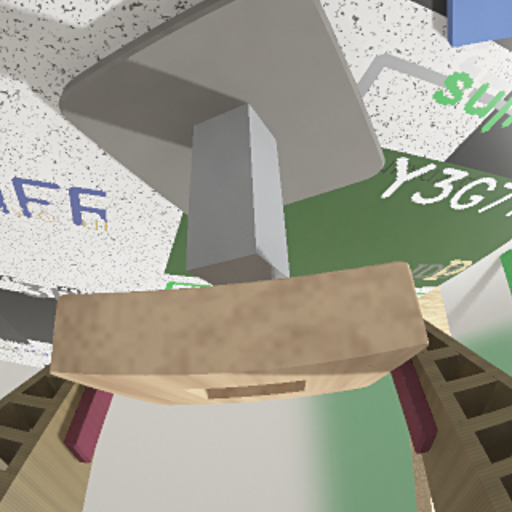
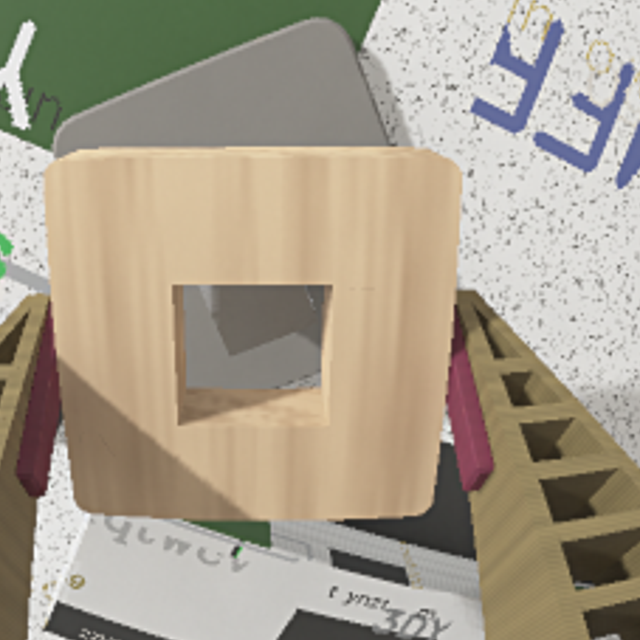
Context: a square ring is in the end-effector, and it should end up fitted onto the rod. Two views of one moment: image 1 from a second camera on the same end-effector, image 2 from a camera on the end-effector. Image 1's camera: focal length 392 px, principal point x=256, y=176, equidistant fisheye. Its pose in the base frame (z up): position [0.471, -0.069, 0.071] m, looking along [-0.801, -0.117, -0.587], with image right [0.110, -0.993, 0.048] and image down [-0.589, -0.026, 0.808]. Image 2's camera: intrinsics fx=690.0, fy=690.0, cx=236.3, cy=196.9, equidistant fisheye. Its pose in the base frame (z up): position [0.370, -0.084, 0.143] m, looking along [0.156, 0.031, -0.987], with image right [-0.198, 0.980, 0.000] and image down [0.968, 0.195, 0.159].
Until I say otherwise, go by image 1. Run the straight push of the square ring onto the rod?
Not yet. Twist the square ring 22 degrees counterclockwise, as seen from its rear end. Then push it straight on.
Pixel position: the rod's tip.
x=239, y=275
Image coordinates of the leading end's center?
x=245, y=331
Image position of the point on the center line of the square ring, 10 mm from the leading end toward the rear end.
x=249, y=384
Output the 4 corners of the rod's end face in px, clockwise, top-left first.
x=185, y=270, x=256, y=253, x=289, y=278, x=226, y=292
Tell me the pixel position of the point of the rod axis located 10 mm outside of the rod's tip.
x=241, y=325
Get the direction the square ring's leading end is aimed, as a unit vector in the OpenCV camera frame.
[-0.08, -0.79, 0.60]
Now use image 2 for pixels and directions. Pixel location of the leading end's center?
x=253, y=326
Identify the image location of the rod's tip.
x=256, y=298
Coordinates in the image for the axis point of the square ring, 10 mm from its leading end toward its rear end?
x=252, y=355
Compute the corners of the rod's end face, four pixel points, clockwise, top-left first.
x=192, y=272, x=284, y=236, x=319, y=323, x=230, y=356
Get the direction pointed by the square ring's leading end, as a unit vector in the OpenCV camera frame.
[0.03, -0.18, 0.98]
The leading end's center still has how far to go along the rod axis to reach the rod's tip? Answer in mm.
11.4 mm
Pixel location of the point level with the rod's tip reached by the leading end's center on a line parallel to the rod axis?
x=251, y=301
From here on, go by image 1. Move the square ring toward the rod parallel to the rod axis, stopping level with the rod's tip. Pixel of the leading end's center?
x=243, y=274
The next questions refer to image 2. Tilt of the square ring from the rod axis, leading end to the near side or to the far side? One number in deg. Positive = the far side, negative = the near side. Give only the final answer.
-1
